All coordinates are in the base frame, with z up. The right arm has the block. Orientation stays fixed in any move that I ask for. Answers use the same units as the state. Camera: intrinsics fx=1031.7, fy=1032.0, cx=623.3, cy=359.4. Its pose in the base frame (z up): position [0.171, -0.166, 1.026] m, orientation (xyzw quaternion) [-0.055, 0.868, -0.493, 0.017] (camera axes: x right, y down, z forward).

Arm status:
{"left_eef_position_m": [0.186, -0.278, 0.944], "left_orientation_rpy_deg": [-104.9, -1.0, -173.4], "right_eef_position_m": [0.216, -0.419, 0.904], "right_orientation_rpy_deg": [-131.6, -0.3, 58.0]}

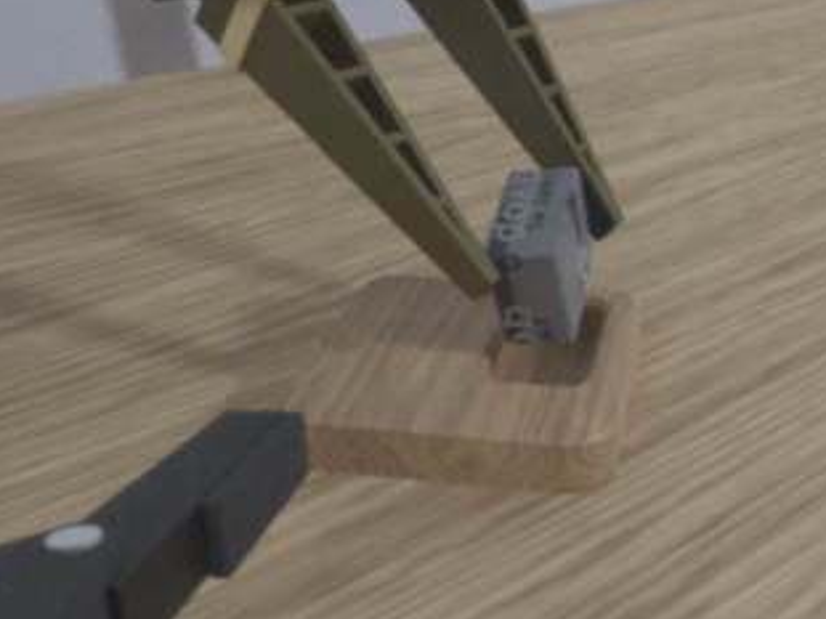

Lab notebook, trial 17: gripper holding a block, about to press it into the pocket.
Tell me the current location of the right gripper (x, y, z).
[0.216, -0.419, 0.904]
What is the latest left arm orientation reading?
[-104.9, -1.0, -173.4]
